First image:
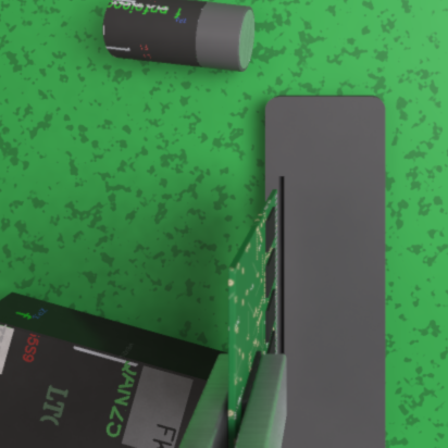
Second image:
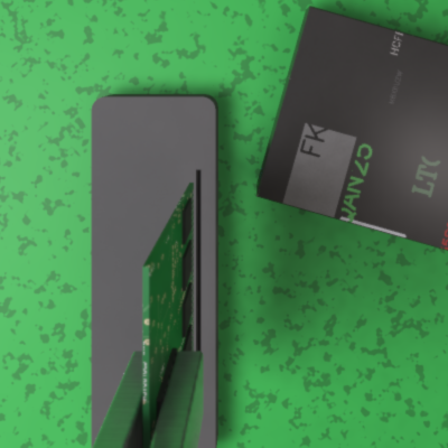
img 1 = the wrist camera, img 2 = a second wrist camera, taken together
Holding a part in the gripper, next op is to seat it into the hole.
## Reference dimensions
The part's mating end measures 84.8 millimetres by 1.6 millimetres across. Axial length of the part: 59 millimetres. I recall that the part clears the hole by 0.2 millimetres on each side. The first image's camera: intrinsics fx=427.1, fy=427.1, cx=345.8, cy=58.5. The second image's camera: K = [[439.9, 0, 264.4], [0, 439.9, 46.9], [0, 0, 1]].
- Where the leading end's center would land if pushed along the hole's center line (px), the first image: (281, 282)
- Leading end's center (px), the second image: (191, 302)
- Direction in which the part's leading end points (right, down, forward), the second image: [0.00, 0.00, 1.00]
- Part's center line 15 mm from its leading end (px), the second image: (184, 329)
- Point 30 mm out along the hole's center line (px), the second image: (184, 328)
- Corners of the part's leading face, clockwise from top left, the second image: (189, 188), (194, 188), (194, 416), (189, 416)
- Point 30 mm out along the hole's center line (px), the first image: (267, 330)
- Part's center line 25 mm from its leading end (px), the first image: (261, 352)
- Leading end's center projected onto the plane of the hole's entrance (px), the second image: (198, 279)
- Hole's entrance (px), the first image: (281, 282)
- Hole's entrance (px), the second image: (198, 279)
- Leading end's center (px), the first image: (275, 305)
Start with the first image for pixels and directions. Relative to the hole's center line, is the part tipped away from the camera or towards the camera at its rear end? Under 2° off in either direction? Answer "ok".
ok
